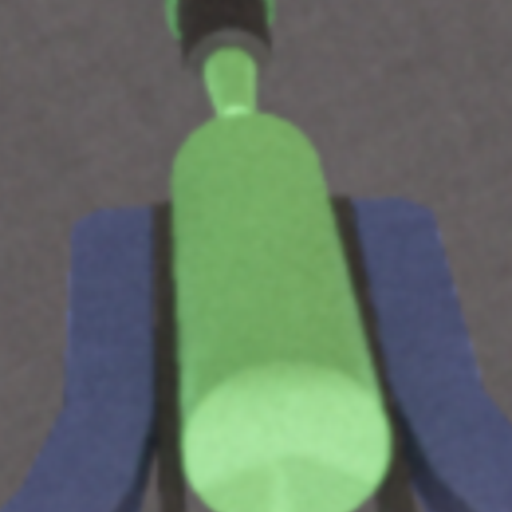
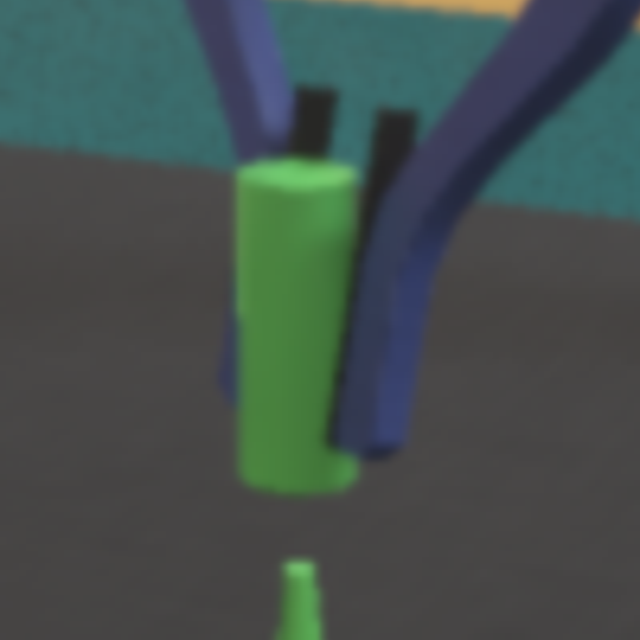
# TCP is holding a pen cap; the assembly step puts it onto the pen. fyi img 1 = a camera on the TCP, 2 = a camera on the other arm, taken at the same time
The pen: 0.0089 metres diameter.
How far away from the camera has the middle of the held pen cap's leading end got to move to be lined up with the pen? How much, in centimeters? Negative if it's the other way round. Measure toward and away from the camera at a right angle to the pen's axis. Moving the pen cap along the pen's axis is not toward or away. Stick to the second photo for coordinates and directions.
0.00

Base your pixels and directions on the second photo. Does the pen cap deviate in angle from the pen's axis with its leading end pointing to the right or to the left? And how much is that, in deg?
0°
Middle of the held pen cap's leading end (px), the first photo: (245, 178)
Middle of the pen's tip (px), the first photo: (237, 120)
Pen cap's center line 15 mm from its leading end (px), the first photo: (263, 292)
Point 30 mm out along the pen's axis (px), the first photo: (270, 343)
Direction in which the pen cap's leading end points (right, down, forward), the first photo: [-0.01, -0.31, 0.95]
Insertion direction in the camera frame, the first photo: [-0.01, -0.31, 0.95]
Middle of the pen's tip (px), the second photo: (299, 567)
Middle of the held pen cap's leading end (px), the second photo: (298, 477)
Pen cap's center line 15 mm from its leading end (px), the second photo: (297, 328)
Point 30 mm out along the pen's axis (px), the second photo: (297, 272)
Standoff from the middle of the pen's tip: 0.95 cm
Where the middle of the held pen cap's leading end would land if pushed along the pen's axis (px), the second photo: (299, 567)
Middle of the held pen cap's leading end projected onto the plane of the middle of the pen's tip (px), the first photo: (237, 120)
